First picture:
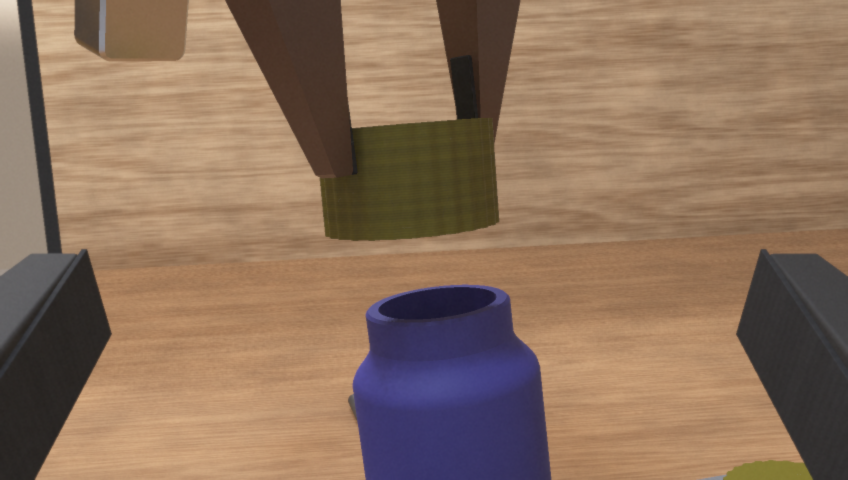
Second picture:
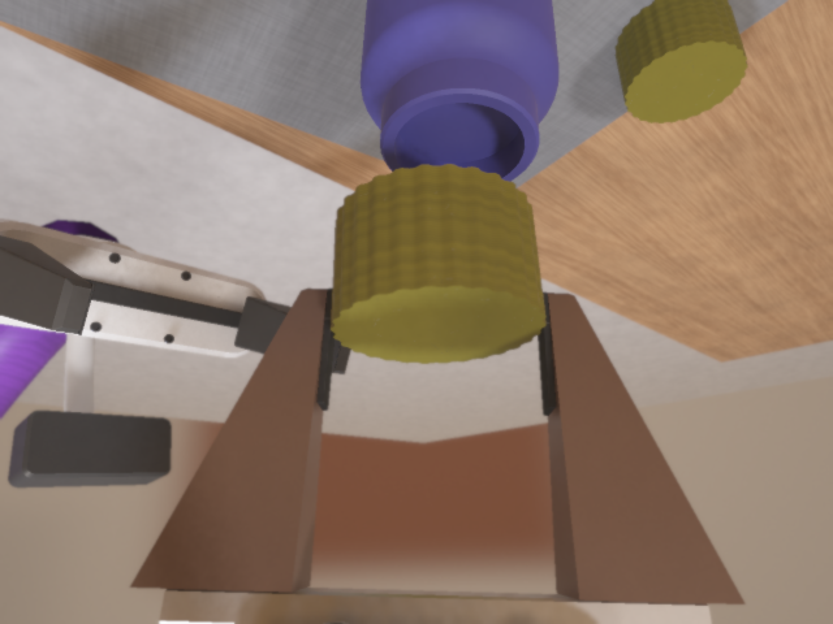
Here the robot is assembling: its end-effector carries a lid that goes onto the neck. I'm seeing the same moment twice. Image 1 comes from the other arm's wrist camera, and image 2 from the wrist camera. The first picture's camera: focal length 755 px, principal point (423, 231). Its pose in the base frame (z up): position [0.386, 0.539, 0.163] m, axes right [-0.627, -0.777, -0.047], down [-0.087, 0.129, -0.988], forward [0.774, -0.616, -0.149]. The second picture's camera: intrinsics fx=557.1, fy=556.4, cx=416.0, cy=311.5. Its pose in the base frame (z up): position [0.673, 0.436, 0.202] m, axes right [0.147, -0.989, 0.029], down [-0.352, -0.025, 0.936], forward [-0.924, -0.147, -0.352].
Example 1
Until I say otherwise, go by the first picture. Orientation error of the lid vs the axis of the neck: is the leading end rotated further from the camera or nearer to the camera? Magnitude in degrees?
nearer, 2°
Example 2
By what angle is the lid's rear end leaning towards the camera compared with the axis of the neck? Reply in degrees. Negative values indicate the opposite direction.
-2
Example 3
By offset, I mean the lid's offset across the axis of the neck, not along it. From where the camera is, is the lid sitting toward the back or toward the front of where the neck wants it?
front
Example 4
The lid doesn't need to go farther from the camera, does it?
Yes, it does.
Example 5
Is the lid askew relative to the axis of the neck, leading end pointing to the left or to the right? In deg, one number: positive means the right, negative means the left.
-2
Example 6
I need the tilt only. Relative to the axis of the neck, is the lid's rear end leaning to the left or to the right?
right
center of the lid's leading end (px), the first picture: (412, 227)
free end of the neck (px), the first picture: (437, 302)
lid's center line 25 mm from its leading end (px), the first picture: (404, 137)
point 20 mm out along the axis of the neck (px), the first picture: (429, 234)
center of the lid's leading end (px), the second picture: (433, 225)
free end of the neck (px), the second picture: (458, 151)
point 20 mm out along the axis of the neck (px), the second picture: (459, 214)
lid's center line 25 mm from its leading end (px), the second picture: (437, 318)
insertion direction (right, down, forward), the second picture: [0.02, -0.92, 0.40]
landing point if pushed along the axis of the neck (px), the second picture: (434, 150)
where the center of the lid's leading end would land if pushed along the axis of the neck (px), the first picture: (422, 308)
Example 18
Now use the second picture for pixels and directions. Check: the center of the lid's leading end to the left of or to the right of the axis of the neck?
left
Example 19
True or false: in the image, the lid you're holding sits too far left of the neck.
True
